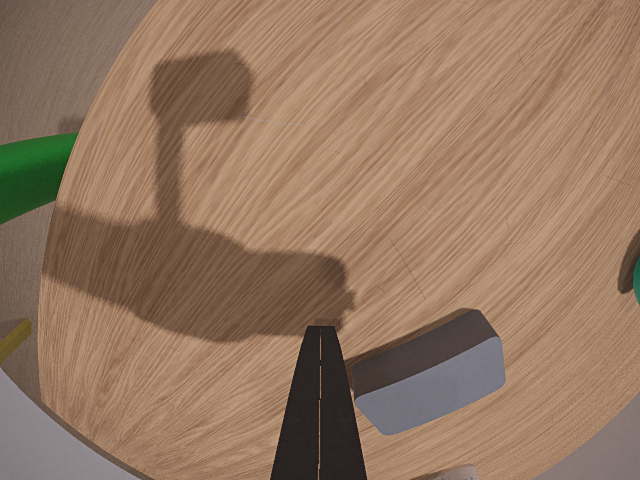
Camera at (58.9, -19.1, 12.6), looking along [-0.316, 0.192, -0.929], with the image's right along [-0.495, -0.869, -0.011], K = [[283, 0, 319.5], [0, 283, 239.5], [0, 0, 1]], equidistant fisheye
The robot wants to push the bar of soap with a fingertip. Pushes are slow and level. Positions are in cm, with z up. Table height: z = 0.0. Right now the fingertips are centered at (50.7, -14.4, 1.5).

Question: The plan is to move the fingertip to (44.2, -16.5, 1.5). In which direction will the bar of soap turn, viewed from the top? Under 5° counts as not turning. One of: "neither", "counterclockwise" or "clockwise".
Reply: counterclockwise

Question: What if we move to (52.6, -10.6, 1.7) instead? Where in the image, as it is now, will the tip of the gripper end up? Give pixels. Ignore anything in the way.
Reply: (240, 335)

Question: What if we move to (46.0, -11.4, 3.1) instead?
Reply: (316, 417)
